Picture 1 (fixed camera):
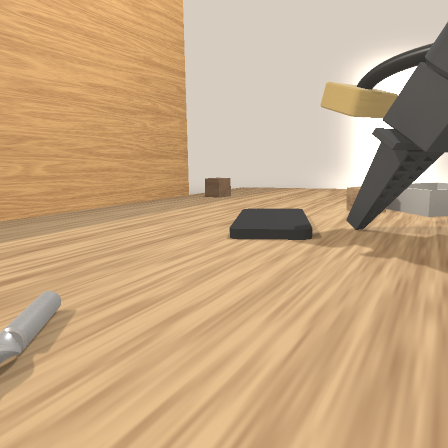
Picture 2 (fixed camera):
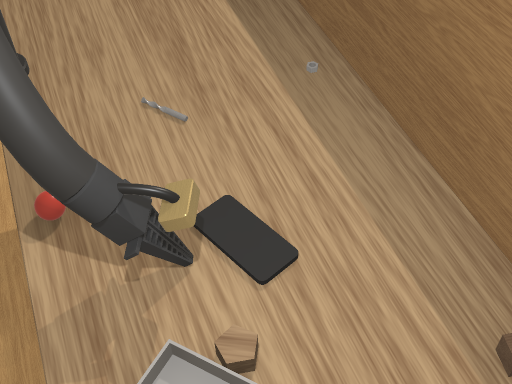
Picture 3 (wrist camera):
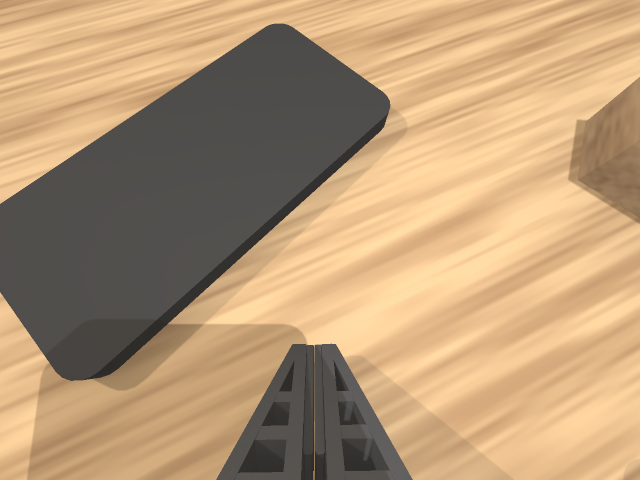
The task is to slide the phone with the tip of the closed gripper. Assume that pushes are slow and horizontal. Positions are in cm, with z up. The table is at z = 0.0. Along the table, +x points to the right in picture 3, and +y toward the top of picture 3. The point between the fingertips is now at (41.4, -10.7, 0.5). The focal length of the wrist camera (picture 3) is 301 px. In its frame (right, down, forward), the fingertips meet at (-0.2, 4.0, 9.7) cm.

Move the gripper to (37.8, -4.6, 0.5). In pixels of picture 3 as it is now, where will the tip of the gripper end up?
(221, 193)

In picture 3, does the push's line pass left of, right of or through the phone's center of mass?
Through it

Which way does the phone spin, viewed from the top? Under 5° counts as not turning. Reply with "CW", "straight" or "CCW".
straight

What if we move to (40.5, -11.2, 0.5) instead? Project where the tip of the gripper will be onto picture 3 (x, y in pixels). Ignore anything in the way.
(283, 379)

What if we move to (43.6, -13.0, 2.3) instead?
(403, 468)
